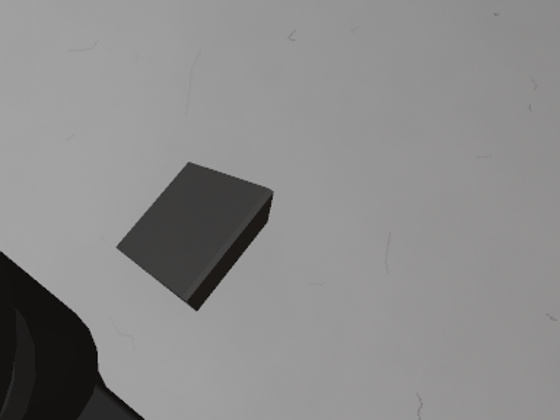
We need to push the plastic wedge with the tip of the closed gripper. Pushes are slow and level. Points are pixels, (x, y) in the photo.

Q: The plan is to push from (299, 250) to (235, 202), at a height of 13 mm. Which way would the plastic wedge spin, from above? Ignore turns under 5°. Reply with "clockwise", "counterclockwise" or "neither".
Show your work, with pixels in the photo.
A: In the photo, it goes mostly left.
The center of mass is at (201, 236).
The push's line passes above the center of mass.
Pushing left, above the center of mass, turns it counterclockwise.
Answer: counterclockwise
